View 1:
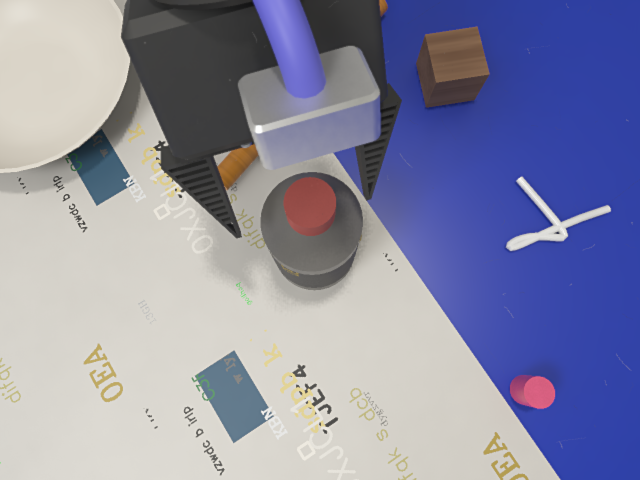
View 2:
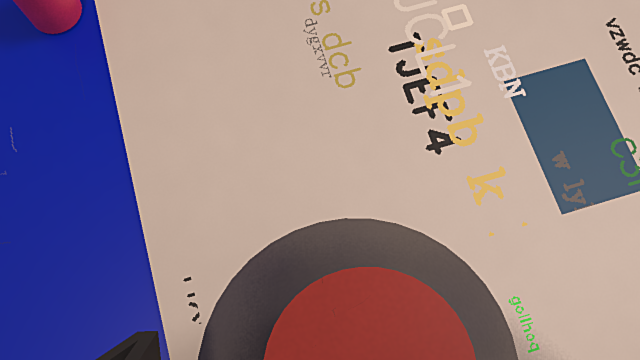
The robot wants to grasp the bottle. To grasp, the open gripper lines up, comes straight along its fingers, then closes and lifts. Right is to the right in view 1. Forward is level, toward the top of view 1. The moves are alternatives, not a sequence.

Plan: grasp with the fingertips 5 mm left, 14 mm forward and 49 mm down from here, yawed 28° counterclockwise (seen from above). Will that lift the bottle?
Yes.

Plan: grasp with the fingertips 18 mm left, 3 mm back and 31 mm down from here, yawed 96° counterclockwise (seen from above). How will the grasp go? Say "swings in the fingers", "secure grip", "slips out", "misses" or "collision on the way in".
slips out

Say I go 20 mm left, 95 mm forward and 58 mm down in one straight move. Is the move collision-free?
Yes

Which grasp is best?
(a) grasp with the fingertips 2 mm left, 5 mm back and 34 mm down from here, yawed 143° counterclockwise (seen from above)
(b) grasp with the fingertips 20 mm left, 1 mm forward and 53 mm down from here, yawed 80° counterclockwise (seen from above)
(a)

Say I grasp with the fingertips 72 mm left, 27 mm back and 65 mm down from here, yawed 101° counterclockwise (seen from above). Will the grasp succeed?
No

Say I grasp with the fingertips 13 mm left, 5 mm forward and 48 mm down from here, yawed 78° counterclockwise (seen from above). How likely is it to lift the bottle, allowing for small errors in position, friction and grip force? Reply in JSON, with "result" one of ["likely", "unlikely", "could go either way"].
{"result": "could go either way"}

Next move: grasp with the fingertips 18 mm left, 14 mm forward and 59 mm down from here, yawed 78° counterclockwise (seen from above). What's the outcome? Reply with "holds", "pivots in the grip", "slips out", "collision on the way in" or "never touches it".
slips out

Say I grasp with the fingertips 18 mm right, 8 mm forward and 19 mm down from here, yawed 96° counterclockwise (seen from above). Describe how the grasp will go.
It's held firmly, and lifts cleanly.

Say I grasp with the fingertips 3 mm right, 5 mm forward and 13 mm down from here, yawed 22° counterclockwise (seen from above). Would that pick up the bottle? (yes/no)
yes
